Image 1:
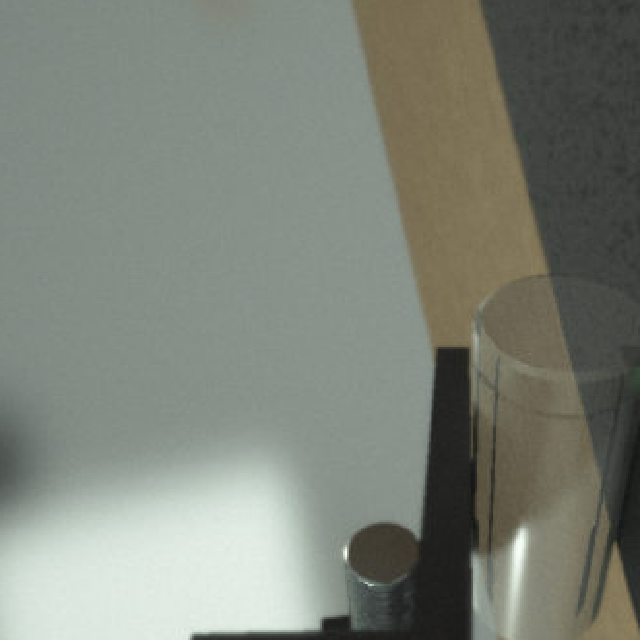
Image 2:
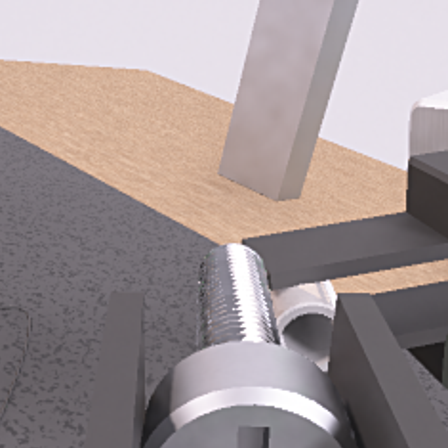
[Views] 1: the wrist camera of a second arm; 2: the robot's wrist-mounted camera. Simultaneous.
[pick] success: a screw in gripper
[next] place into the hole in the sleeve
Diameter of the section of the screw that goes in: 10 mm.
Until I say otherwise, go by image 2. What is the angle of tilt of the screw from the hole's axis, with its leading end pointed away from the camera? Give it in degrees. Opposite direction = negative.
+2
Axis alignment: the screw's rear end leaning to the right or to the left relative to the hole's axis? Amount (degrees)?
1 deg left
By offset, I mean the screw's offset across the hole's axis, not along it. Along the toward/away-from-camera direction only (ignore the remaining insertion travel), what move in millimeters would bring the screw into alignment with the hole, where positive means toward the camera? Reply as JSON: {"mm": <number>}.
{"mm": -19.9}
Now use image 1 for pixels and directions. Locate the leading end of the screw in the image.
(382, 550)
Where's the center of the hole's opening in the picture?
(535, 588)
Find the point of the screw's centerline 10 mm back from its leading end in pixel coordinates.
(384, 595)
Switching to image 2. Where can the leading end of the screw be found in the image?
(231, 274)
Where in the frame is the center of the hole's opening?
(310, 340)
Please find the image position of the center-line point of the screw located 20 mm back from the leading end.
(236, 331)
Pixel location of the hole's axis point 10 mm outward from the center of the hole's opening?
(320, 370)
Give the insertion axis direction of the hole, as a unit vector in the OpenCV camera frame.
[0.00, -0.44, 0.90]
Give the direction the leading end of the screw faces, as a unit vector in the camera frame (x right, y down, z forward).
[0.03, -0.40, 0.91]
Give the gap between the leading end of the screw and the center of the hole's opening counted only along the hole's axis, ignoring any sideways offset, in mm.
10.6
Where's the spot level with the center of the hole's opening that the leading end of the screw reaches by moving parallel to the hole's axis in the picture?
(228, 248)
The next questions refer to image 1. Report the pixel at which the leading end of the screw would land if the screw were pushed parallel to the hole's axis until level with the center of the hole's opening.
(377, 494)
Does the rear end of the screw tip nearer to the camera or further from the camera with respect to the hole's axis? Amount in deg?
1 deg further
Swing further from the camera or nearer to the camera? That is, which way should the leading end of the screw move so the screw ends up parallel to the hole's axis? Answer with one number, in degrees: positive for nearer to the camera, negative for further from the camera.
-1
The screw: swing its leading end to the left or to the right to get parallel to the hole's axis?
left
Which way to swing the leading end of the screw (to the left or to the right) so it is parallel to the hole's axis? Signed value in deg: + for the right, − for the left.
-2
